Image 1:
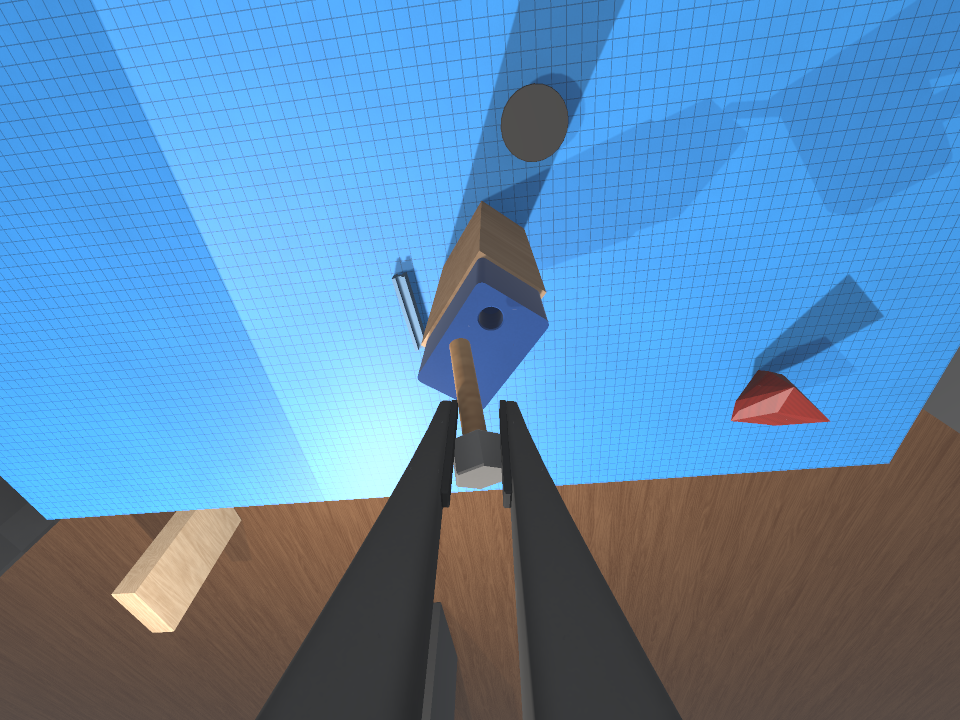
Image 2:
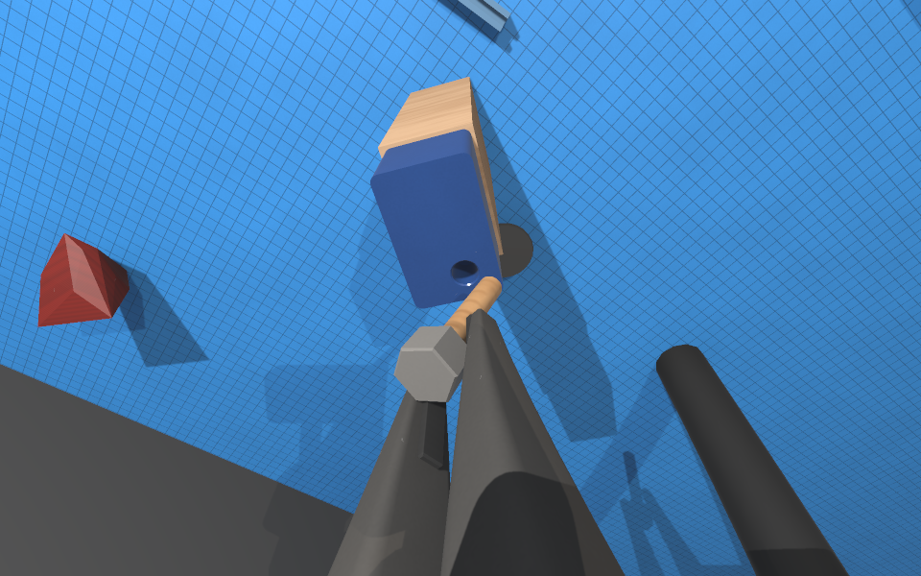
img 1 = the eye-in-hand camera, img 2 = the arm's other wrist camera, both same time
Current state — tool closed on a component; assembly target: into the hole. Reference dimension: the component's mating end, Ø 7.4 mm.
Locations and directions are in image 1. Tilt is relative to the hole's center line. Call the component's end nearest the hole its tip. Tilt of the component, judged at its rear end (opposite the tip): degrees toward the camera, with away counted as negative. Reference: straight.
-19°
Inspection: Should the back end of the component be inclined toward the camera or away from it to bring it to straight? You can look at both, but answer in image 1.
The back end should be inclined 19° toward the camera.
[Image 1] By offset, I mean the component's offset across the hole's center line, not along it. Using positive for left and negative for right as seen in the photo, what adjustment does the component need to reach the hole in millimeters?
-11.2 mm
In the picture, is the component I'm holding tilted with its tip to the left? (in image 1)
Yes
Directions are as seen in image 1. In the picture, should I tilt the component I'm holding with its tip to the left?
No
